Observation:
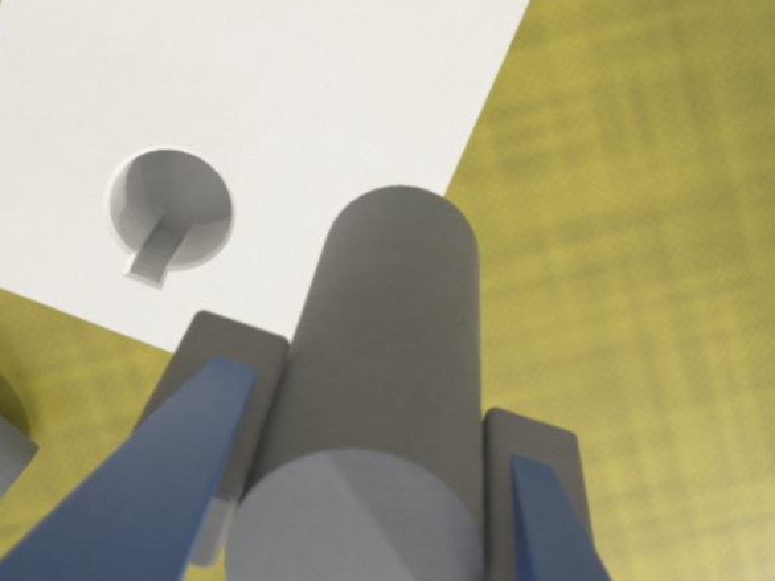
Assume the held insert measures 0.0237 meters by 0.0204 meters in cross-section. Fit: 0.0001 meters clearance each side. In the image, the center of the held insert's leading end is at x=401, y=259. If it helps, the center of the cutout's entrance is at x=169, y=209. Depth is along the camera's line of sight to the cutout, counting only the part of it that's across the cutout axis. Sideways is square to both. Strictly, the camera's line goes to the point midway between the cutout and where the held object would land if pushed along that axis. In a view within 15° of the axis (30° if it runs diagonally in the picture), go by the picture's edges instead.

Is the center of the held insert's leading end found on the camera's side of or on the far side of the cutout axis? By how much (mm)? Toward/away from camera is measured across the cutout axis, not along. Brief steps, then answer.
Tip at x=401, y=259, cutout at x=169, y=209
Gap along the axis ≈ 43.4 mm
Pushed straight in, it lands at x=416, y=161
Its miss has a component of 145.4 px towards the camera
Scale that way ≈ 5.7 px/mm
Offset = 145.4 / 5.7 = 25.5 mm
Final answer: camera's side, 25.5 mm

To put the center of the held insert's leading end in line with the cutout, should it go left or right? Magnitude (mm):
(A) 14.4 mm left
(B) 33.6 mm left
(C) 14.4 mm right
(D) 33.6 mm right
B

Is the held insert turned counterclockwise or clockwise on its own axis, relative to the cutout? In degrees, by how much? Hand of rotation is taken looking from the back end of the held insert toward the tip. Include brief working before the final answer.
Across its tip, its midline runs from x=327, y=234 to x=474, y=284
Matched to the cutout, that would run from x=329, y=230 to x=472, y=287
So it's rolled about 3° counterclockwise
Final answer: counterclockwise, 3°
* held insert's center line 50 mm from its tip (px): x=369, y=466
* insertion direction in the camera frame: [0.00, -0.25, 0.97]
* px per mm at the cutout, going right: 6.1
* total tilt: 0°
